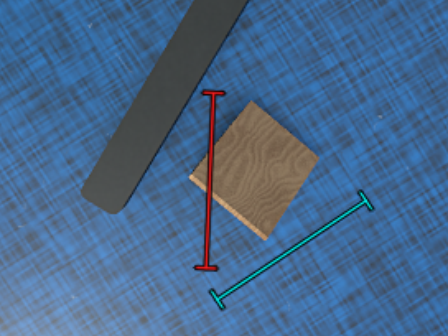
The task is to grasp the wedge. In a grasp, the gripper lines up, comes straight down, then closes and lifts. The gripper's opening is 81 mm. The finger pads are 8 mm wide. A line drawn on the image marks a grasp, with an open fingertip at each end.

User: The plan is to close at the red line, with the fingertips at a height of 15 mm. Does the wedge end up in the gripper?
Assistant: No
